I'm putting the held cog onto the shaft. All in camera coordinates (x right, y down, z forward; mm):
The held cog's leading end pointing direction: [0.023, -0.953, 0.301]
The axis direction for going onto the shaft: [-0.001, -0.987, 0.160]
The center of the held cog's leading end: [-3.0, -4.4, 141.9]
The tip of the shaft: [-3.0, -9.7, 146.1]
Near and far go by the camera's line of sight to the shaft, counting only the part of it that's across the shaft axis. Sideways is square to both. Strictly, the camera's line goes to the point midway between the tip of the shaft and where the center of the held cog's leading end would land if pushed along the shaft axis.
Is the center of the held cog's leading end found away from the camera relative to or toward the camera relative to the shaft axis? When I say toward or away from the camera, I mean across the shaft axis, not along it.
Toward
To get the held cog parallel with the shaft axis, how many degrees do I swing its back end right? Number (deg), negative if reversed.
2
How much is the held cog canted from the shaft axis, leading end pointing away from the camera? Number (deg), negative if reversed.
8
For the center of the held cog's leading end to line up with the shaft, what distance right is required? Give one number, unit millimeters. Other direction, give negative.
0
